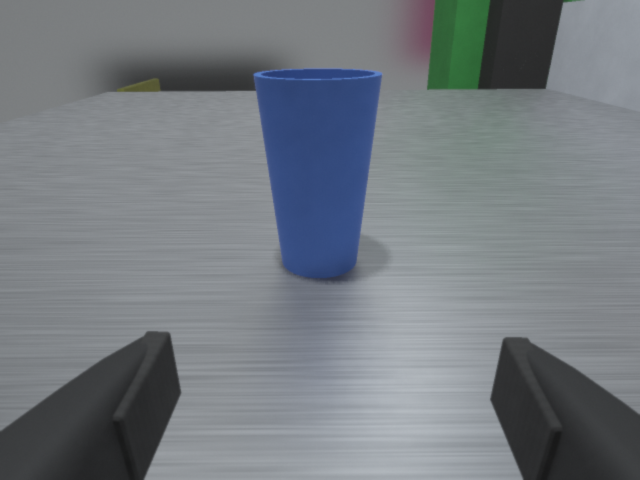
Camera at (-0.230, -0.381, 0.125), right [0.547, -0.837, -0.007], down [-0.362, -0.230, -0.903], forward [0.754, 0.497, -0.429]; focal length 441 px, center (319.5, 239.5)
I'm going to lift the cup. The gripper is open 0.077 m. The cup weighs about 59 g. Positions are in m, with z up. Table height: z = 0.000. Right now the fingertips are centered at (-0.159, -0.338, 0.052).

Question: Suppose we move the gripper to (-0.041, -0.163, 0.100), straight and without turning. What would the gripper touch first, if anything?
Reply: The cup
